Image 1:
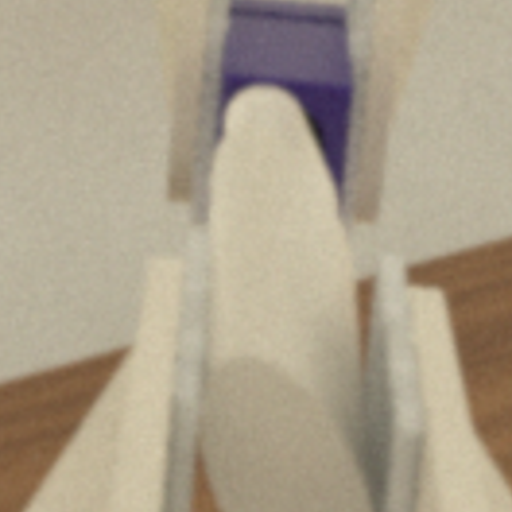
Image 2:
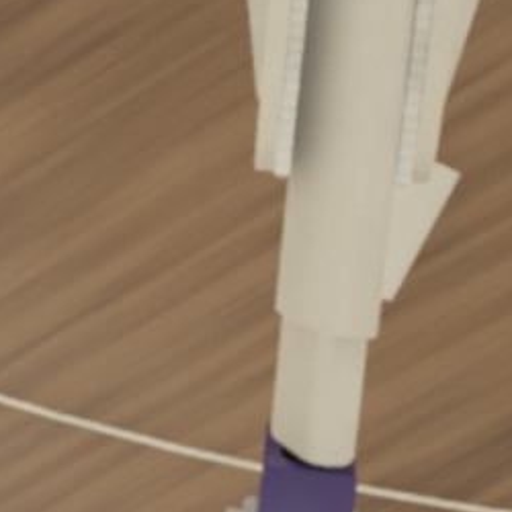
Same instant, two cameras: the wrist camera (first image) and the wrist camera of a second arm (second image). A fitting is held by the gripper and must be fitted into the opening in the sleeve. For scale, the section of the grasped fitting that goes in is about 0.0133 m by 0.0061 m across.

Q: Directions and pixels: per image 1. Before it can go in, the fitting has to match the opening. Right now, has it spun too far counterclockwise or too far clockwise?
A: counterclockwise
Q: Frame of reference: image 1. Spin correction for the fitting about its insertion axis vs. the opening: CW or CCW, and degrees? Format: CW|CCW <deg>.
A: CW 27
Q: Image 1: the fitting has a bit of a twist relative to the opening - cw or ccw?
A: ccw
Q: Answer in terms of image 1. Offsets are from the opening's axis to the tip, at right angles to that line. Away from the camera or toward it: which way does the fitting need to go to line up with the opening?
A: away
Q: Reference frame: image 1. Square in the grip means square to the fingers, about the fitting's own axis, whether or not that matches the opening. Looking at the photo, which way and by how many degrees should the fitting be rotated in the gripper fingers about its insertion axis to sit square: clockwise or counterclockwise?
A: clockwise, 27°
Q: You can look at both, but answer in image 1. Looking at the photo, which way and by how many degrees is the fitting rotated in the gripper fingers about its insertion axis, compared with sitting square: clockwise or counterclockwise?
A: counterclockwise, 27°
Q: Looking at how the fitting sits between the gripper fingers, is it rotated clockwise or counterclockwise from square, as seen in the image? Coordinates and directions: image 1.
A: Counterclockwise
